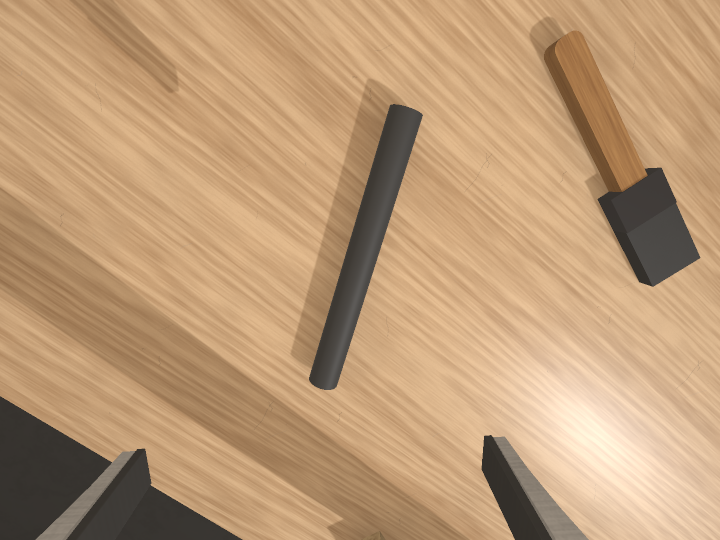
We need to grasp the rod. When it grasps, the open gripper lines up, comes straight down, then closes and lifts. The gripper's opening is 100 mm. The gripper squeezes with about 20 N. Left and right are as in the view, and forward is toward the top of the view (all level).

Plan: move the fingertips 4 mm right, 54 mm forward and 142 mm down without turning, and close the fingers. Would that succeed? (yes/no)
yes
